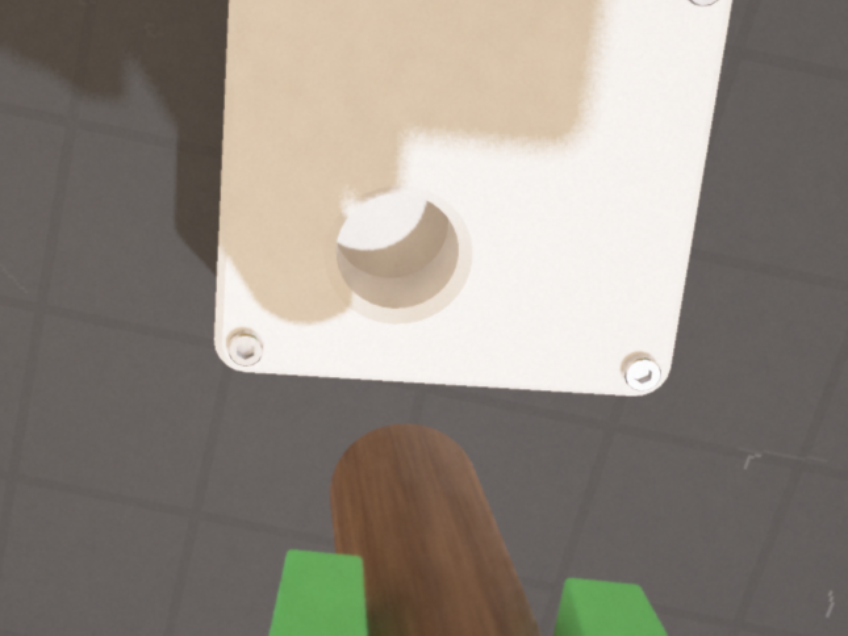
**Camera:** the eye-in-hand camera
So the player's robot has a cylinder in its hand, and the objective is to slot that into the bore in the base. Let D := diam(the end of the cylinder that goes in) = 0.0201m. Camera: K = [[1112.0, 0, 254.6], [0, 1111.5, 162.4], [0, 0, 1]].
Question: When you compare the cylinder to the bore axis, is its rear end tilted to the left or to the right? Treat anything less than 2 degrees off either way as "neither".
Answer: Right
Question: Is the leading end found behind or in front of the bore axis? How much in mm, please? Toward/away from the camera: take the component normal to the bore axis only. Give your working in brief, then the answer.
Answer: Leading end at (402, 489), bore at (398, 256)
Gap along the axis ≈ 39.3 mm
Pushed straight in, it lands at (382, 361)
Its miss has a component of 100.2 px away from the viewer
Scale that way ≈ 5.51 px/mm
Offset = 100.2 / 5.51 = 18.2 mm
=> 18.2 mm behind
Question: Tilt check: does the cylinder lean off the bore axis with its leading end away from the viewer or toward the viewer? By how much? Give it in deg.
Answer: 6 degrees away
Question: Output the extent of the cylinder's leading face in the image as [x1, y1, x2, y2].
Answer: [339, 429, 466, 548]
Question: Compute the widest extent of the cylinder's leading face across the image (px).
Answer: 127
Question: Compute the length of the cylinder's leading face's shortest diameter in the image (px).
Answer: 118
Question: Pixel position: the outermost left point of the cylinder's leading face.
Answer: (340, 500)
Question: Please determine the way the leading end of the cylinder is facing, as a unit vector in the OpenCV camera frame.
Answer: [0.02, -0.16, 0.99]
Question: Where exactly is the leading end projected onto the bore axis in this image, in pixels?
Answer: (424, 361)
